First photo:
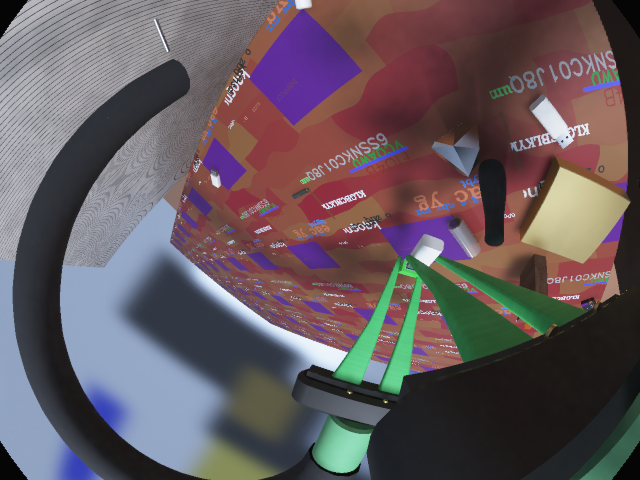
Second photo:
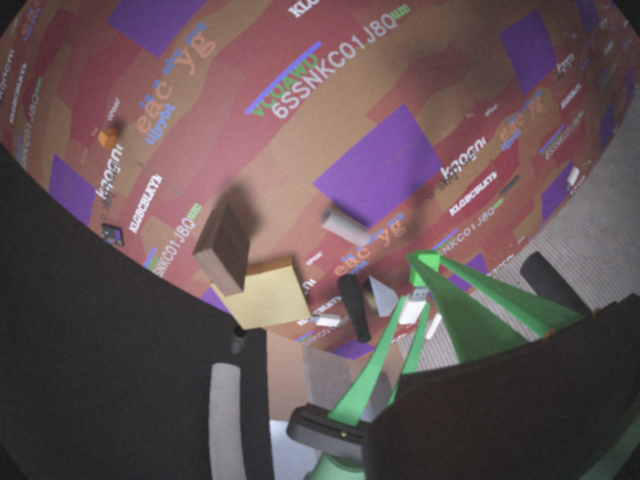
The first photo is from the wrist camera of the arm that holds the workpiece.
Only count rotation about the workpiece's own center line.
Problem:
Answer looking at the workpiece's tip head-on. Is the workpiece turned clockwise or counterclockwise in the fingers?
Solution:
Counterclockwise
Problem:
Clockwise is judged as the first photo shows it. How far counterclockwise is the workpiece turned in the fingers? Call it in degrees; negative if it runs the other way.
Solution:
-24
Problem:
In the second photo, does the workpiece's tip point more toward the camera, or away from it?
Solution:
Toward
